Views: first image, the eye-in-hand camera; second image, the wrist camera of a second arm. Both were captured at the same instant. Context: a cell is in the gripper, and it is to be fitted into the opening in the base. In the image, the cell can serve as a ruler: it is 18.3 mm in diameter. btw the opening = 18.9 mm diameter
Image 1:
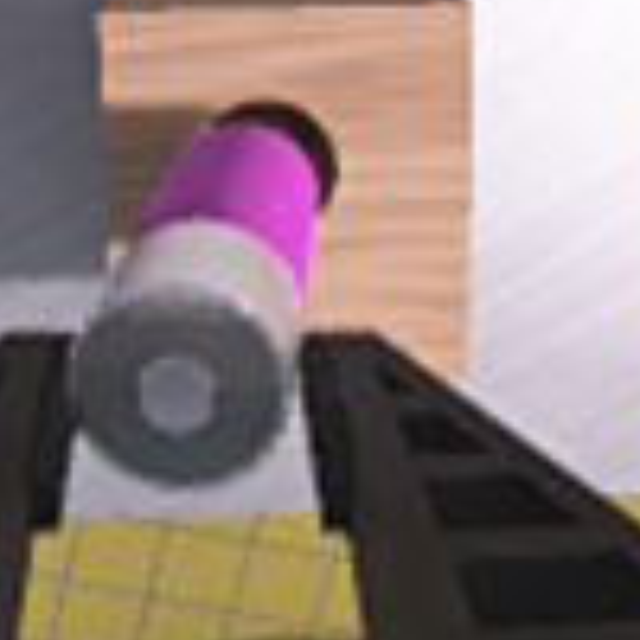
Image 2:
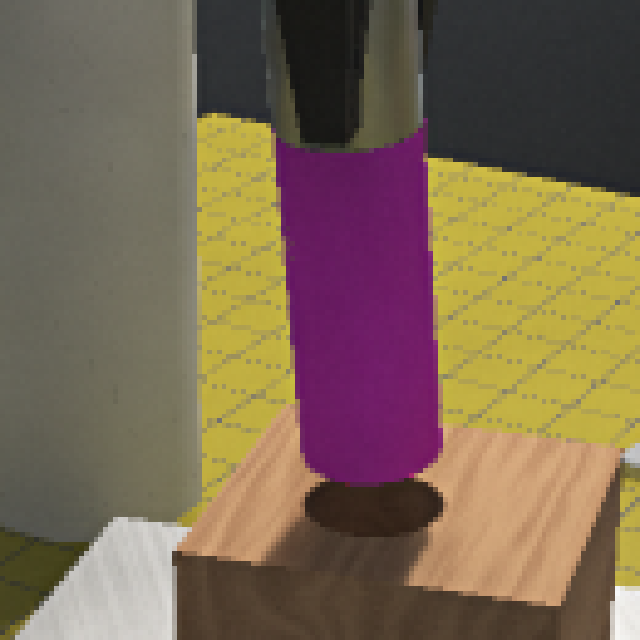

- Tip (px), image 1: (241, 197)
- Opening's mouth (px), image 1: (264, 171)
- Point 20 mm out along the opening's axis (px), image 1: (272, 218)
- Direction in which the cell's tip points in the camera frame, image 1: [0.11, -0.12, 0.99]
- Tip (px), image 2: (372, 449)
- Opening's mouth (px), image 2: (374, 503)
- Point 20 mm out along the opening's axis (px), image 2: (376, 365)
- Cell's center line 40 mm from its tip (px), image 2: (351, 166)
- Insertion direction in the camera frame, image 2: [-0.04, 0.91, 0.41]
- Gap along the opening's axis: 9.5 mm
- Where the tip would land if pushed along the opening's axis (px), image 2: (371, 514)
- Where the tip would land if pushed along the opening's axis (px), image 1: (239, 175)

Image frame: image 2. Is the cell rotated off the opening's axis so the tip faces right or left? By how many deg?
Right, 4.3°

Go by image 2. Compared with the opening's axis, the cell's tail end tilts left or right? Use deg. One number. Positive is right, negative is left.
-4.3

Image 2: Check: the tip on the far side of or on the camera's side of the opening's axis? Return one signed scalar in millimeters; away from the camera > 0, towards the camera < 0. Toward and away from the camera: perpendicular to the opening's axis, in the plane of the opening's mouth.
-3.2

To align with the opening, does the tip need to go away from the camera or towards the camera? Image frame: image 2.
Away

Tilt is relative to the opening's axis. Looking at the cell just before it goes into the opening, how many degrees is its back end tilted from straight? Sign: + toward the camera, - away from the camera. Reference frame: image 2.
+5.3°

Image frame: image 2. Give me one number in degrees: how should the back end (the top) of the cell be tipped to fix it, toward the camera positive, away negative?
-5.3°
